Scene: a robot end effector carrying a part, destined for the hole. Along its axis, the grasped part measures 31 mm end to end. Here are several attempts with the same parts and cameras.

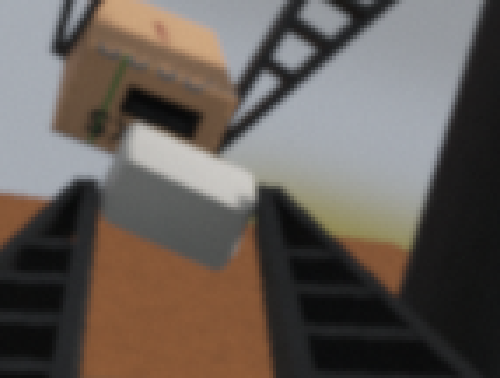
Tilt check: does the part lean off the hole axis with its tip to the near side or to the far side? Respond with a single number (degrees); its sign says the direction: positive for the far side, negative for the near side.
+7

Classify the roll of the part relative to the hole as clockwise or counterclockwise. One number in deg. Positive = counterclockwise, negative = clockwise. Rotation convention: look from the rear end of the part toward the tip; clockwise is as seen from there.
-1

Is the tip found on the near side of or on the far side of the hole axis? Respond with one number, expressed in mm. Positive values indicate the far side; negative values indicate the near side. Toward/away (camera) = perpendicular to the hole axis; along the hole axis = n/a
+1.5

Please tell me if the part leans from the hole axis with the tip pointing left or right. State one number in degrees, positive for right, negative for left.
+4

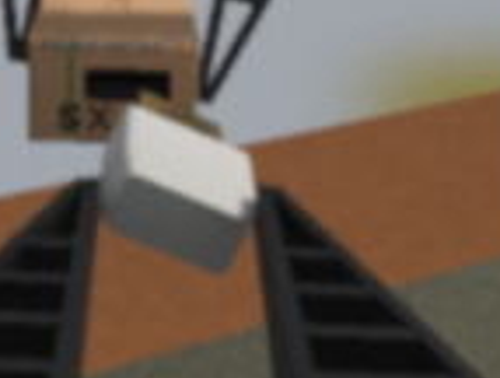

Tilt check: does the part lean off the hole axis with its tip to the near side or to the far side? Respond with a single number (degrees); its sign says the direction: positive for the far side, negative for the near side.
-3

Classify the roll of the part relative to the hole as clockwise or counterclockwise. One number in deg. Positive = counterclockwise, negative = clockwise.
-22

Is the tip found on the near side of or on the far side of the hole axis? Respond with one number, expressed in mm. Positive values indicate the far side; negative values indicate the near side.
+2.5

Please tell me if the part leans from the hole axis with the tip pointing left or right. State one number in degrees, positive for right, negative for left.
+2

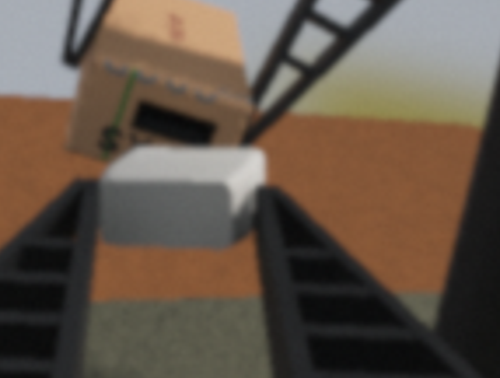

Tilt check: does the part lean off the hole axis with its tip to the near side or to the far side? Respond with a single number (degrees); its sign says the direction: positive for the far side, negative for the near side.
+14

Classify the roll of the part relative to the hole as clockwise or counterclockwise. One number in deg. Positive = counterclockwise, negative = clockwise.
+22

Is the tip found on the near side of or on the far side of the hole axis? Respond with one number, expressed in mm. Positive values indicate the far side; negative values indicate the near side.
+0.5

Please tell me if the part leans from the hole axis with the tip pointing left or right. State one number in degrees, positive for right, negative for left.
+12

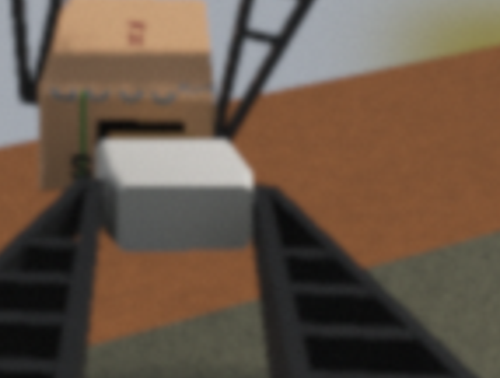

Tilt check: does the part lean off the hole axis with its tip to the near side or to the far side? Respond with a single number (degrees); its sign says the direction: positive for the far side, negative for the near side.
+9

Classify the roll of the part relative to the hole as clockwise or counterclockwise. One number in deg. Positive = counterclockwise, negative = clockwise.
0

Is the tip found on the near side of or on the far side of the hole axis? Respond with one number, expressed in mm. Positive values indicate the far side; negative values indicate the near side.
+0.2

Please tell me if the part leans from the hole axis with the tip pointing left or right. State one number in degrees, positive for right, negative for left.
-7

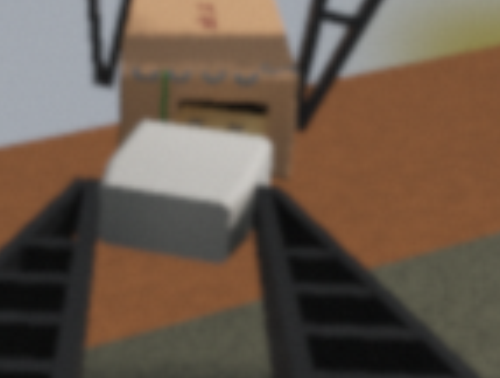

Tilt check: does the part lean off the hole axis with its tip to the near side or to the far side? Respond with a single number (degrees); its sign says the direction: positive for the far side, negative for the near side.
+3

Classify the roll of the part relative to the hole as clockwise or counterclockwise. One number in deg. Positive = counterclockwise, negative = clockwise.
0

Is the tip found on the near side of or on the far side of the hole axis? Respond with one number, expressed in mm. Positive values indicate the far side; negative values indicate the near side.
-0.1

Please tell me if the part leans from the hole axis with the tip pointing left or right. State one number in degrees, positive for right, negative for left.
+15
